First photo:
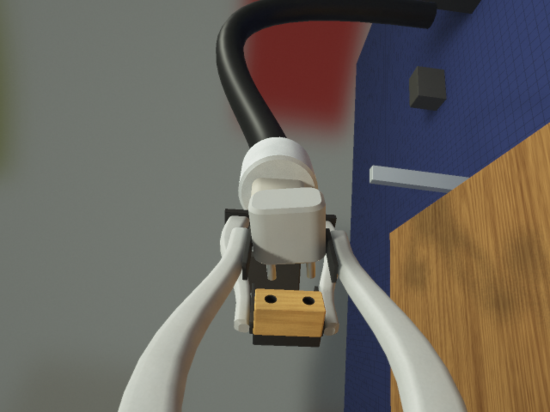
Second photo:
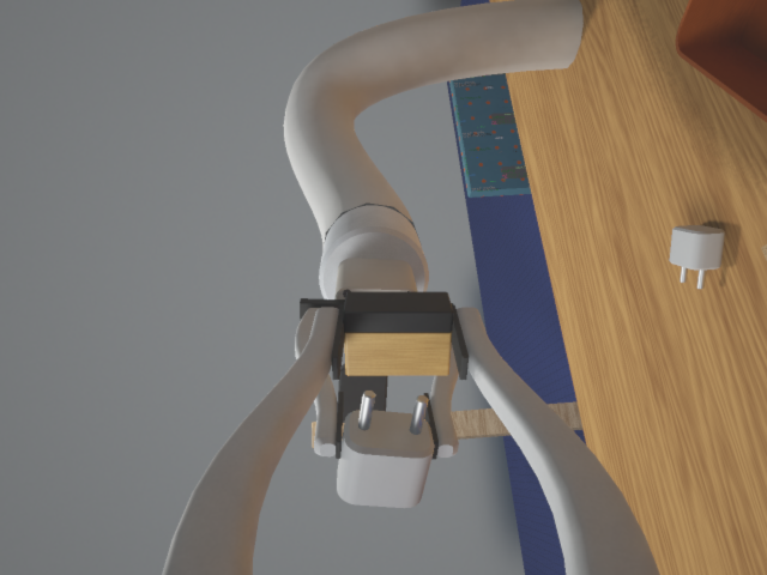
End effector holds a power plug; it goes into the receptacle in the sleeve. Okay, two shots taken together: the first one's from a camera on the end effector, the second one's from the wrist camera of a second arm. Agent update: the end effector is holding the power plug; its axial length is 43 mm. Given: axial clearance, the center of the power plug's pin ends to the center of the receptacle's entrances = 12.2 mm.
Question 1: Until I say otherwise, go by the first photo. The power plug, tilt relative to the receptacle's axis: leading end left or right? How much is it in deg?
right, 9 degrees
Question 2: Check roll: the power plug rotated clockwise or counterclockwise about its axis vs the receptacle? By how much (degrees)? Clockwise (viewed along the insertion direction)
clockwise, 3 degrees
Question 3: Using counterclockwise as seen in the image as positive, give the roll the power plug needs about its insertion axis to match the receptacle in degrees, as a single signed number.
3
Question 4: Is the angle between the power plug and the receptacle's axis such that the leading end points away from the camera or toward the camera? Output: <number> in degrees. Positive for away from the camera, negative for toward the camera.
1
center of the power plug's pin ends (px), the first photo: (291, 277)
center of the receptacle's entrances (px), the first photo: (289, 299)
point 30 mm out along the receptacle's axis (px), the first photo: (295, 249)
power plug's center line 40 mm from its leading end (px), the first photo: (286, 204)
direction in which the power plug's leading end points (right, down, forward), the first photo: [0.07, 0.89, 0.44]
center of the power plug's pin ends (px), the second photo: (396, 395)
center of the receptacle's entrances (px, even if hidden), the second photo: (396, 363)
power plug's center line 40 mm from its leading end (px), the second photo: (379, 478)
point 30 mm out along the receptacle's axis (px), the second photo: (396, 431)
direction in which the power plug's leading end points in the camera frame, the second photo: [0.15, -0.90, -0.41]
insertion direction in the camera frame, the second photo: [0.00, -0.91, -0.42]
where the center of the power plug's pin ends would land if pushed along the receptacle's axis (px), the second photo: (396, 366)
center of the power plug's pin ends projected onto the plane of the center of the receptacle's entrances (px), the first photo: (289, 296)
